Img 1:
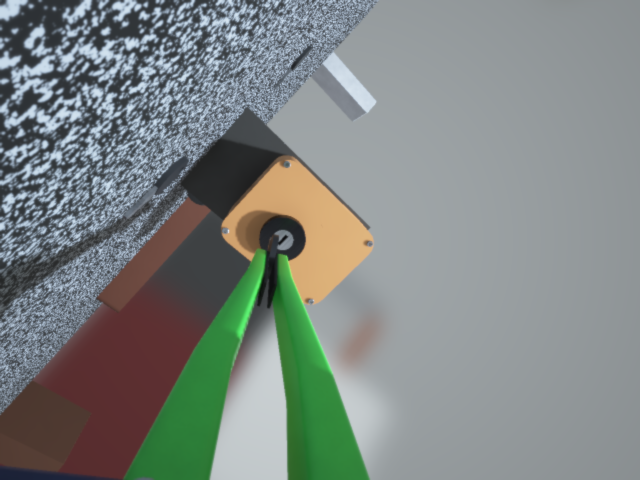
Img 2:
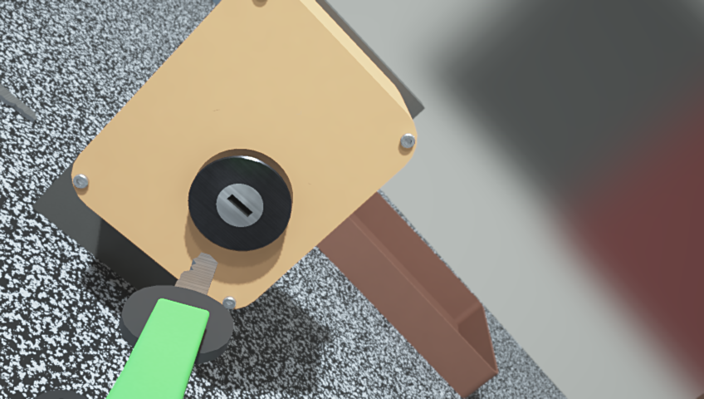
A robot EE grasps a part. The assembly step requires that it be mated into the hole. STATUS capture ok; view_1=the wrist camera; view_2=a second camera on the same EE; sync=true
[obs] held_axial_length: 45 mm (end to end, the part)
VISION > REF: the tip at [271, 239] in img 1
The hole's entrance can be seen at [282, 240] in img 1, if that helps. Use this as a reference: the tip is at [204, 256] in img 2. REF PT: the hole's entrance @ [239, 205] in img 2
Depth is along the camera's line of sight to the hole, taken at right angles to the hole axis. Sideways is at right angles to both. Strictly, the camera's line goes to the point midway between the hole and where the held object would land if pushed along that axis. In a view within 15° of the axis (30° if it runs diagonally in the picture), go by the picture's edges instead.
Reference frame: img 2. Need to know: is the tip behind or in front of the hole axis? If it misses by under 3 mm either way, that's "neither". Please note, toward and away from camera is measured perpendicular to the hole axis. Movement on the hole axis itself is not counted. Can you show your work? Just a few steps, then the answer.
Img 2: tip at [204, 256], hole at [239, 205]
Img 1: tip at [271, 239], hole at [282, 240]
Let g be the gap along the axis, d the offset away from img 2's camera, and s the offset to the right in img 2
s ≈ -4.3 mm
In img 2 it looks 16.1 mm out along the axis: 0.41 g + 0.91 d + 0.03 s = 16.1
In img 1 it looks -0.8 mm out along the axis: 0.3 g - 0.34 d + 0.89 s = -0.8
Solving: g = 20.1 mm, d = 8.8 mm
So: behind
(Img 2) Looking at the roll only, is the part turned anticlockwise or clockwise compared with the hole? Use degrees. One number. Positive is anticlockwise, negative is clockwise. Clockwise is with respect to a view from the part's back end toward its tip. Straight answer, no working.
27
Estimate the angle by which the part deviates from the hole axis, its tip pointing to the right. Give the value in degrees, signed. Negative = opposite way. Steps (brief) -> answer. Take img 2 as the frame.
Tip at [204, 256]
20 mm back along its center line: [189, 294]
If it were straight, that would be at [189, 294]
The difference has a component of 0.0 px to the right
At about 4.19 px/mm, that's 0.0 / 4.19 = 0.0 mm
Its back end leans asin(0.0 / 20) = 0° that way
So: 0
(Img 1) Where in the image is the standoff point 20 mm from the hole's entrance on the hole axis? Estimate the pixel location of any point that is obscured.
[283, 250]
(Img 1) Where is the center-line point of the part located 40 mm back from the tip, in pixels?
[269, 263]
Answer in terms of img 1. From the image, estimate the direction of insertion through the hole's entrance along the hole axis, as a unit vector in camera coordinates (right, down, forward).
[-0.11, -0.30, 0.95]
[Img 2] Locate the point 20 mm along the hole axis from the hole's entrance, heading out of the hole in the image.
[230, 234]
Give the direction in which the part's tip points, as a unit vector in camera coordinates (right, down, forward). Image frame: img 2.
[-0.03, -0.38, 0.93]
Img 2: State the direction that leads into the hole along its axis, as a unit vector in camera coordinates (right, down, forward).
[-0.03, -0.38, 0.93]
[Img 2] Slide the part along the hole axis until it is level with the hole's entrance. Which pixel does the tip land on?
[216, 226]
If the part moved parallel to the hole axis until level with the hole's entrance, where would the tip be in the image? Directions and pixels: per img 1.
[271, 230]
